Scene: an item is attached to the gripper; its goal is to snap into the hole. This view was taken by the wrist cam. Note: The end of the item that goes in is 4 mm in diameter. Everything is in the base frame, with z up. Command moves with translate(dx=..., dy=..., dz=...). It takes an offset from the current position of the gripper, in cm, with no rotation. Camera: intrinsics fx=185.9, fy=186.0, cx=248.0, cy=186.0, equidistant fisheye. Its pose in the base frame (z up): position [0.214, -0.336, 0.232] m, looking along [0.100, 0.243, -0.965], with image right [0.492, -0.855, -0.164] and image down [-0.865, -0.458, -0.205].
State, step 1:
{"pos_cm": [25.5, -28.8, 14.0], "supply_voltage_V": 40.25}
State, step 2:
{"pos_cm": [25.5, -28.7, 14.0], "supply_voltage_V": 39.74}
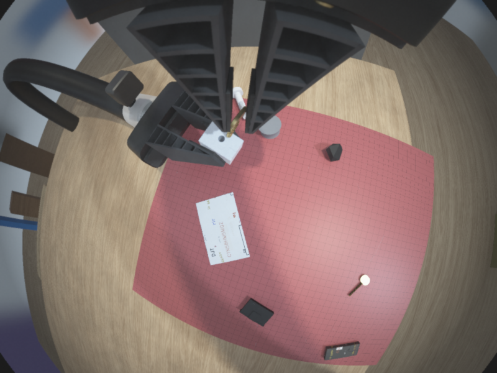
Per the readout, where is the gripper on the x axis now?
25.5 cm
